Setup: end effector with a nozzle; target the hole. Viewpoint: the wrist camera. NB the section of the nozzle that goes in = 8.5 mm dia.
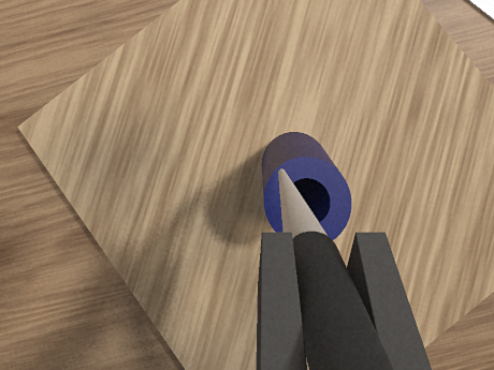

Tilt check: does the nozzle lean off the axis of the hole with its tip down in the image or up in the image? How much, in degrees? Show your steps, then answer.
Tip at (281, 172)
50 mm back along its center line: (317, 276)
If it were straight, that would be at (296, 240)
The difference has a component of 37.0 px down in the image
At about 6.8 px/mm, that's 37.0 / 6.8 = 5.4 mm
Its back end leans asin(5.4 / 50) = 6° that way, so its tip points up in the image
Answer: Up, 6 degrees
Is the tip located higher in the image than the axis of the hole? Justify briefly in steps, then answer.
Tip at (281, 172), hole at (307, 201)
Gap along the axis ≈ 11.8 mm
Pushed straight in, it lands at (279, 163)
Its miss has a component of 38.2 px up in the image
Scale that way ≈ 3.94 px/mm
Offset = 38.2 / 3.94 = 9.7 mm
Answer: Yes
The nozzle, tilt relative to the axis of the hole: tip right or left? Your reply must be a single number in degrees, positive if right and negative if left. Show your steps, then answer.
Tip at (281, 172)
50 mm back along its center line: (317, 276)
If it were straight, that would be at (296, 240)
The difference has a component of 20.9 px right
At about 6.5 px/mm, that's 20.9 / 6.5 = 3.2 mm
Its back end leans asin(3.2 / 50) = 4° that way, so its tip points left
Answer: -4
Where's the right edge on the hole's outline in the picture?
(330, 202)
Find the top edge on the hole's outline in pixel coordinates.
(307, 178)
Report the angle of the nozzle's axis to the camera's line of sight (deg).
19 degrees
